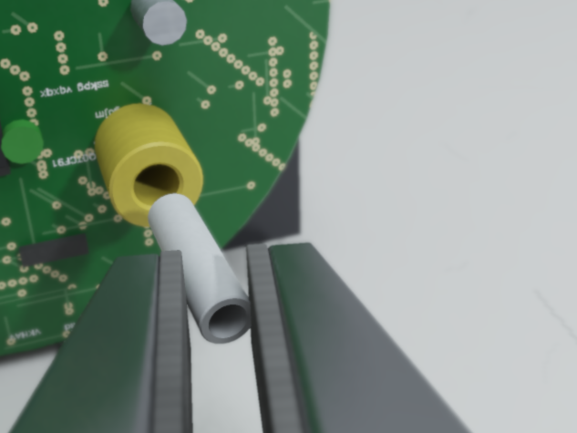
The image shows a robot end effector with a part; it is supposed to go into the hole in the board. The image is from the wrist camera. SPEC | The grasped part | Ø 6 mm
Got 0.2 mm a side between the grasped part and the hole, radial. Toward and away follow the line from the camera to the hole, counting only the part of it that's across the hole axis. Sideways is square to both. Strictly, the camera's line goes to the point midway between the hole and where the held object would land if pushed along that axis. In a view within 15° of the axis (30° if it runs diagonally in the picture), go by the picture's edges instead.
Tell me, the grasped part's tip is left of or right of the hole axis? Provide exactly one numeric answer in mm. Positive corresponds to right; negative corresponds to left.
0

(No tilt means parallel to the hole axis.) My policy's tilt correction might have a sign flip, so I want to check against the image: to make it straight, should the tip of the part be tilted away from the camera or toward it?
The tip should be tilted away from the camera.

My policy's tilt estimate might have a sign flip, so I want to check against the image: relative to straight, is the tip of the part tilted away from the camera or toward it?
The tip is tilted toward the camera.

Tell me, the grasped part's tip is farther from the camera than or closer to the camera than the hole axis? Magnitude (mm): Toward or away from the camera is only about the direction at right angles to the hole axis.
0 mm

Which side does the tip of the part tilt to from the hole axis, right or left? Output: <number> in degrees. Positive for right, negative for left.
-2

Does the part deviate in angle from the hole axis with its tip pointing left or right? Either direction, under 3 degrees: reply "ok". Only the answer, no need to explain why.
ok

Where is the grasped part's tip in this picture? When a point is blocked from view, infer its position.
(171, 214)

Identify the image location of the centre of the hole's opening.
(157, 186)

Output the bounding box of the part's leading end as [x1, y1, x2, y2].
[147, 194, 193, 235]

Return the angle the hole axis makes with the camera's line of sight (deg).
30 degrees

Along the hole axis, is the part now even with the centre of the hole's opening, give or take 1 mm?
no

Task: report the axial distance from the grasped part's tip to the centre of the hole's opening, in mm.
8 mm

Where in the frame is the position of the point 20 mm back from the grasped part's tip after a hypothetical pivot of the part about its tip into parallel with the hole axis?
(216, 311)

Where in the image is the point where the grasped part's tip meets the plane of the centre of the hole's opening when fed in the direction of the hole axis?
(158, 186)
